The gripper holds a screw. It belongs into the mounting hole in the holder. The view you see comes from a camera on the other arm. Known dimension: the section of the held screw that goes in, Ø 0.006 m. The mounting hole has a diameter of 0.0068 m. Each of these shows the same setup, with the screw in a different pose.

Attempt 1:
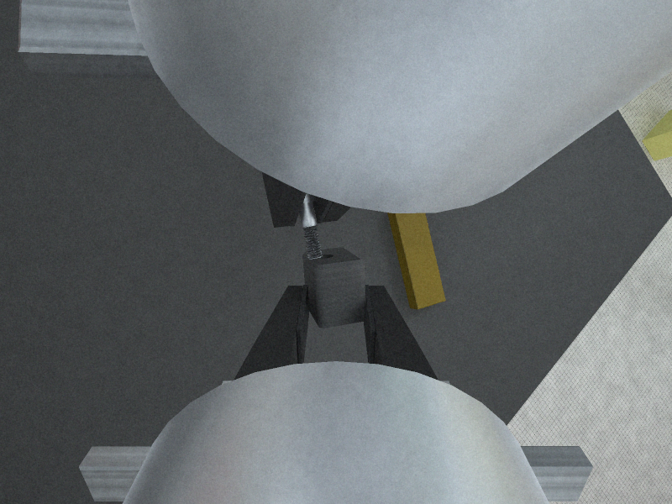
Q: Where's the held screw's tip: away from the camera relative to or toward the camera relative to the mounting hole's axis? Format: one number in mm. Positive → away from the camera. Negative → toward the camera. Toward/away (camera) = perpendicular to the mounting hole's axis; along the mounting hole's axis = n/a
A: -2.5
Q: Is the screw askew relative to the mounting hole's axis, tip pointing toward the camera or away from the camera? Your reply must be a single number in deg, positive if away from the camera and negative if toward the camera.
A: -2
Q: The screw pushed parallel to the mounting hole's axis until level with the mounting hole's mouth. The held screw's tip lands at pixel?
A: (315, 258)

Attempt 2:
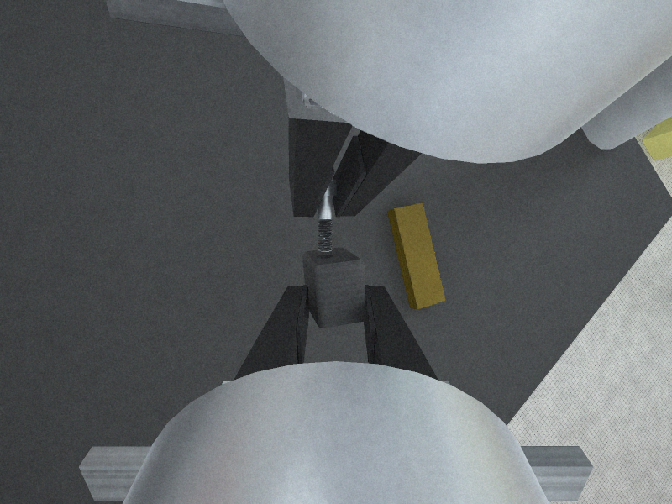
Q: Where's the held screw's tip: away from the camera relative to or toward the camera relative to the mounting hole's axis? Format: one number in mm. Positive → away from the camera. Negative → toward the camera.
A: 0.0
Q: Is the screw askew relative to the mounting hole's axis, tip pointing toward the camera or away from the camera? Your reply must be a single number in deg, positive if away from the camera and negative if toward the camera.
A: -5
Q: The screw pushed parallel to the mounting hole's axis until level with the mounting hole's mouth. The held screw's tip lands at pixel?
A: (325, 256)

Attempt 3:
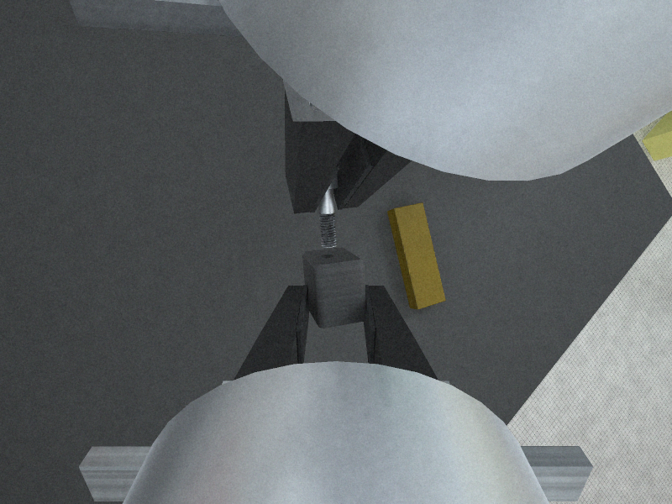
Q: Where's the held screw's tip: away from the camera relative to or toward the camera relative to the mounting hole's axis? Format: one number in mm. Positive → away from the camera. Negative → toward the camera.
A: -6.3
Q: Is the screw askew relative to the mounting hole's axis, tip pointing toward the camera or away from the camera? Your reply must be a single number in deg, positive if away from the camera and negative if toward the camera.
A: 1
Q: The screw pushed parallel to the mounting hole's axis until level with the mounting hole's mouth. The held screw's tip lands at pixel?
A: (329, 259)
